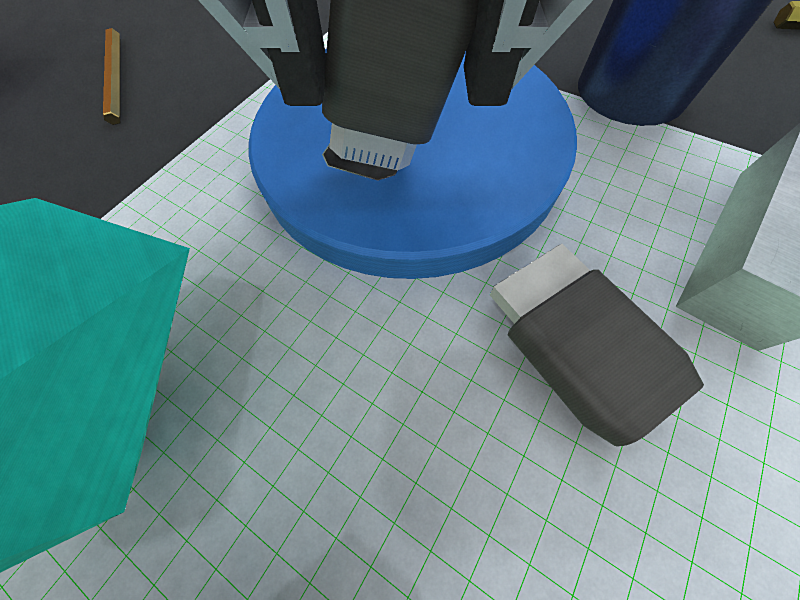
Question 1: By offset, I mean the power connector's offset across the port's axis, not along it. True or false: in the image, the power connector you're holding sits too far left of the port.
False

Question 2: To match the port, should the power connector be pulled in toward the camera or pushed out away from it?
Pushed out

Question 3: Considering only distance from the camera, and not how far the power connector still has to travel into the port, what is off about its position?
It is too close to the camera

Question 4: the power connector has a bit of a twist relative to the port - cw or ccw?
ccw

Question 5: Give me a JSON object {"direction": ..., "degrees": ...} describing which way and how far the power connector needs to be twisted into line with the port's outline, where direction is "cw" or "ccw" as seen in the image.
{"direction": "cw", "degrees": 23}

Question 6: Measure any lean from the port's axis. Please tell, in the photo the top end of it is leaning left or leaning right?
right

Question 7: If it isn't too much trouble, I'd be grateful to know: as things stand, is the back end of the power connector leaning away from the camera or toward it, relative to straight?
Away
